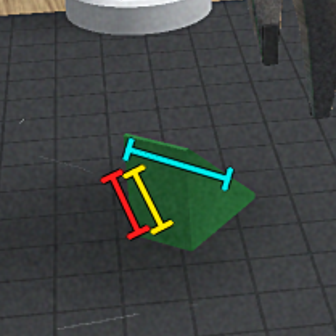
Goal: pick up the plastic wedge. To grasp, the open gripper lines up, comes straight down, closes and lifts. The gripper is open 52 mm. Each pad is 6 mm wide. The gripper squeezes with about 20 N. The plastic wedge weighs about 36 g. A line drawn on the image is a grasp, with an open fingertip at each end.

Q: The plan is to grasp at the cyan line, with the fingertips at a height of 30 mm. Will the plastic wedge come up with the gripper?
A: Yes
